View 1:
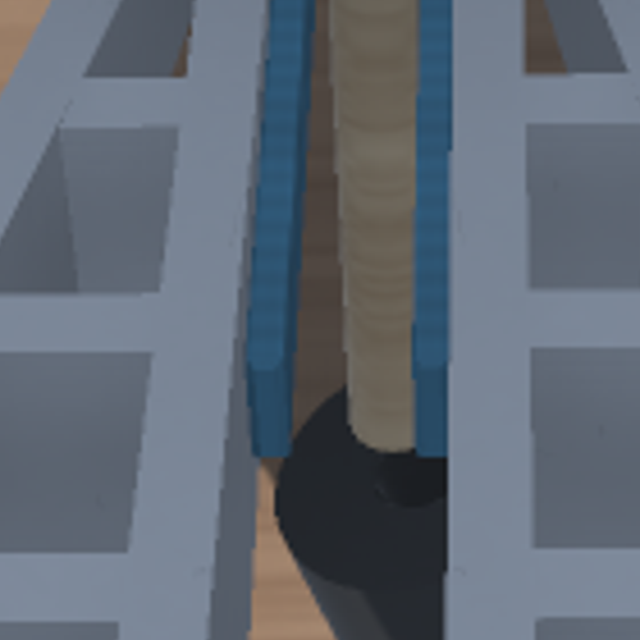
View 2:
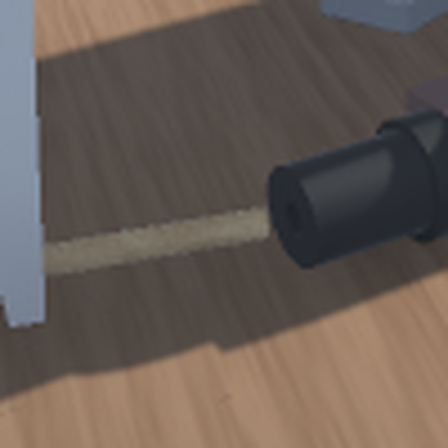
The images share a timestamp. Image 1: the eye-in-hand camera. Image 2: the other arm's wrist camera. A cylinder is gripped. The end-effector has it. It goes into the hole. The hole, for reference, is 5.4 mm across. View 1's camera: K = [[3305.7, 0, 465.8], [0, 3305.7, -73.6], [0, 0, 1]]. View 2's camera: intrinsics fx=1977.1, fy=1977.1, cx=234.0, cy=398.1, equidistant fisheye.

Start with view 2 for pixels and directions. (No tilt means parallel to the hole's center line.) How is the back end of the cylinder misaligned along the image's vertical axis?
Tilted up
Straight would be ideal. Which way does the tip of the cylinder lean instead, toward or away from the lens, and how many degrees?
Toward the lens, 14°
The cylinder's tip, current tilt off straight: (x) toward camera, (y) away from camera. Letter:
x
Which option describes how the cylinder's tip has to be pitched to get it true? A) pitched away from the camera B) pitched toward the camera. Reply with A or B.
A
